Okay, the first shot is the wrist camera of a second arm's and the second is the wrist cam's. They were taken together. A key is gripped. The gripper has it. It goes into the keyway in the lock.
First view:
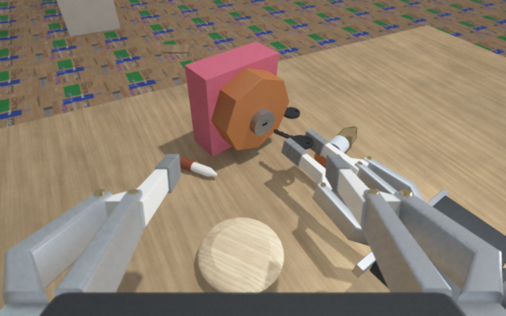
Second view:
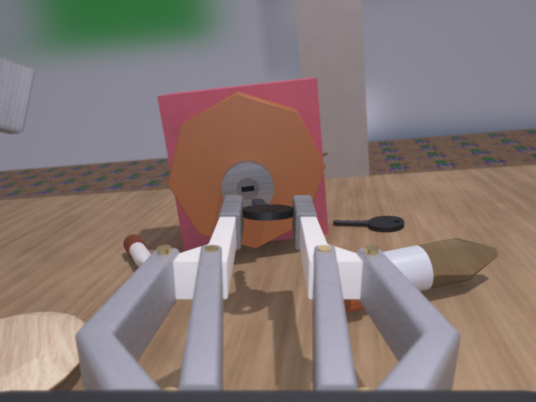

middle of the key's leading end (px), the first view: (274, 130)
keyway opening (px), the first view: (264, 124)
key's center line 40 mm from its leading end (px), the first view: (306, 144)
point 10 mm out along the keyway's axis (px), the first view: (271, 128)
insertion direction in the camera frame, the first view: [-0.65, -0.54, 0.54]
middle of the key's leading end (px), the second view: (256, 200)
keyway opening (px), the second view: (247, 188)
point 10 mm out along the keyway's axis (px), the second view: (247, 193)
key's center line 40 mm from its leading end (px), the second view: (269, 214)
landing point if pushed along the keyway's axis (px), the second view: (256, 195)
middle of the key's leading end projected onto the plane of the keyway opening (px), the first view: (267, 125)
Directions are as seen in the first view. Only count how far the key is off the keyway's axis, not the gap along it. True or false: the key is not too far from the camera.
False
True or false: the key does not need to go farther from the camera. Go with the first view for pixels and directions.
True
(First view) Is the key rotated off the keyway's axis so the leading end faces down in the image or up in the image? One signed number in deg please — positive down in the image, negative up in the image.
11
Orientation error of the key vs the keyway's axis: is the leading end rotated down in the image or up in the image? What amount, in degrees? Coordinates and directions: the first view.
down, 11 degrees
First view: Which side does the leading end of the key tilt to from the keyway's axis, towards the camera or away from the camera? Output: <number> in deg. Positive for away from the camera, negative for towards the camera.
-1
